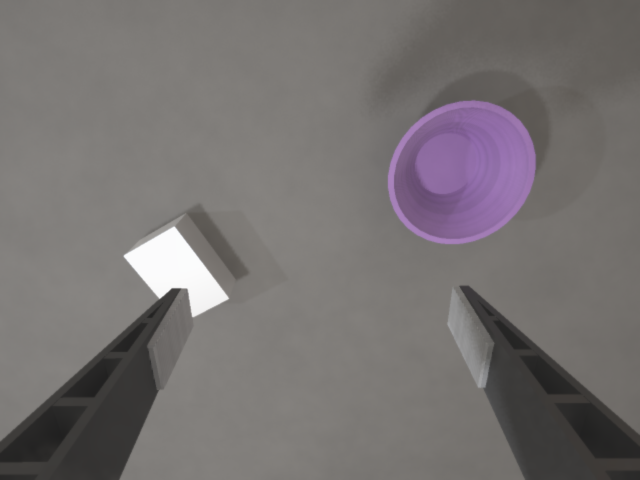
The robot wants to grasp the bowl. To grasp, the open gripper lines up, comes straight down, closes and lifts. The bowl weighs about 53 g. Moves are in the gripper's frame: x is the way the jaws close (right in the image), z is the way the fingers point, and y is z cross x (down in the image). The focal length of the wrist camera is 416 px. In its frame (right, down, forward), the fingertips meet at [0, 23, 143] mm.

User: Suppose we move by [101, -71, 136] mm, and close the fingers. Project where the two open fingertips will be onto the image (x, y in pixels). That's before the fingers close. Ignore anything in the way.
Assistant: [416, 71] and [570, 70]

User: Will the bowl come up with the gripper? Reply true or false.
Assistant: false

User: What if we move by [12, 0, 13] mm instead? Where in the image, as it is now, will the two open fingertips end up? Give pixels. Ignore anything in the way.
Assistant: [234, 286] and [473, 285]

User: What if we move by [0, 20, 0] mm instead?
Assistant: [198, 352] and [443, 351]

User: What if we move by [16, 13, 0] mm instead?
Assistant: [242, 338] and [491, 336]

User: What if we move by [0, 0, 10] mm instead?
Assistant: [198, 292] and [442, 291]
